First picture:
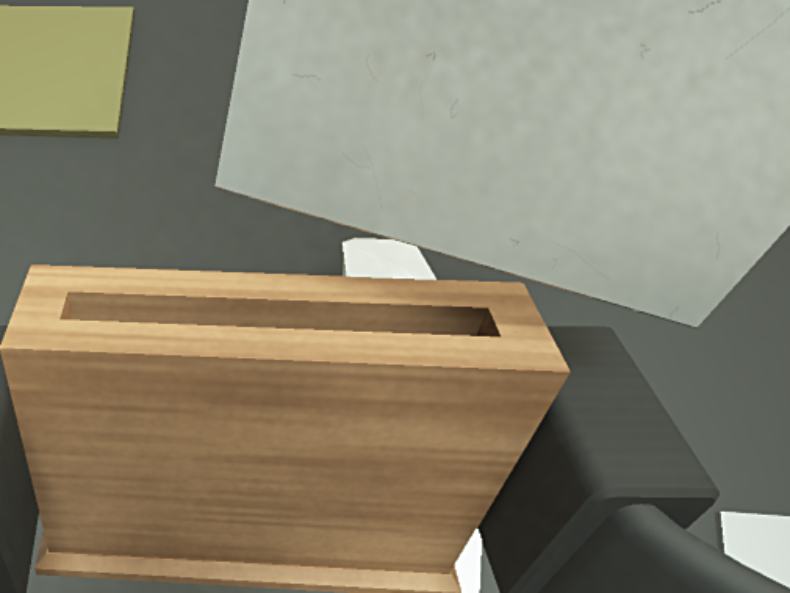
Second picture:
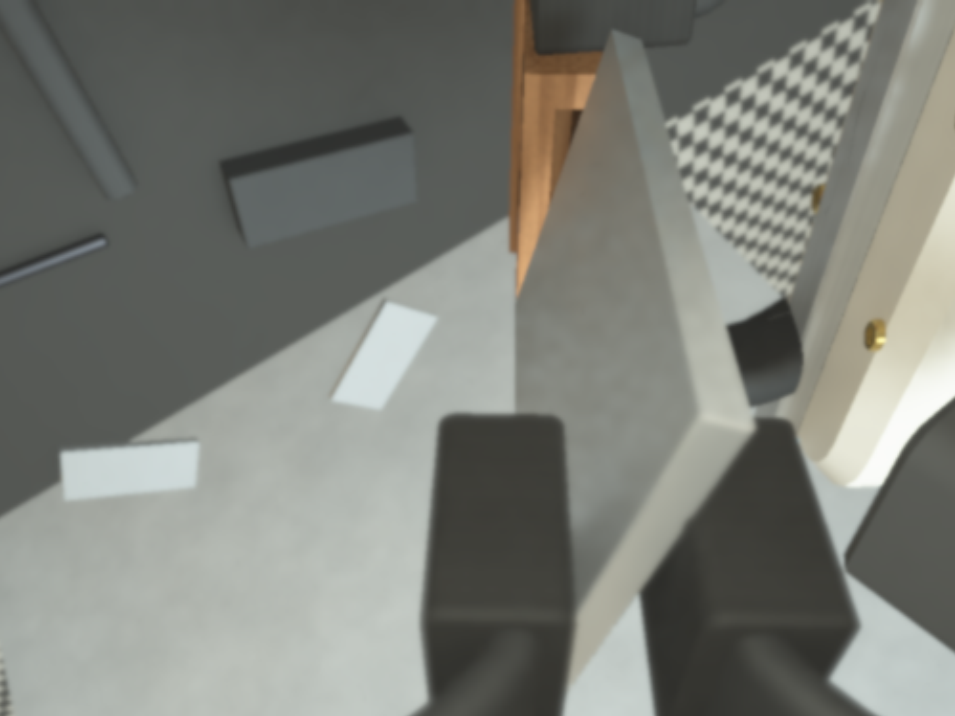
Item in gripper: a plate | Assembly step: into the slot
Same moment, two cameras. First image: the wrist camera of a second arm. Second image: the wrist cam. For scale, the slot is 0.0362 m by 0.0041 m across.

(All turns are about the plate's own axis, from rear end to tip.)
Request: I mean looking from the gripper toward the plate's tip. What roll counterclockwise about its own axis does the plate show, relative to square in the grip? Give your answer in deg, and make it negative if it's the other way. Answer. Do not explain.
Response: -16
